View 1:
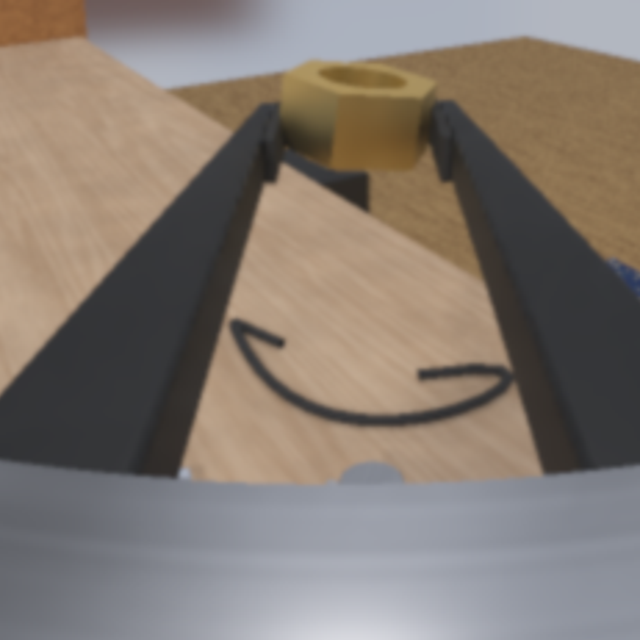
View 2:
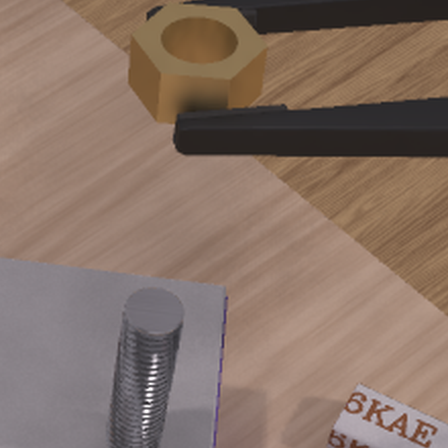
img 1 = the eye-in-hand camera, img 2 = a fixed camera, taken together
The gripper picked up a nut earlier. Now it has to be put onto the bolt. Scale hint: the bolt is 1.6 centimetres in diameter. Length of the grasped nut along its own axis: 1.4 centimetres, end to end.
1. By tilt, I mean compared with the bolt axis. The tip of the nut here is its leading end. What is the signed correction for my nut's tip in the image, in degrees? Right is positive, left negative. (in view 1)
8°
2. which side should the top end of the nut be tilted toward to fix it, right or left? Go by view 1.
left
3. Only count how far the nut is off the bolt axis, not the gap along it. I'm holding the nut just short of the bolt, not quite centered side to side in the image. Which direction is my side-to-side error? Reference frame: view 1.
Leftward.
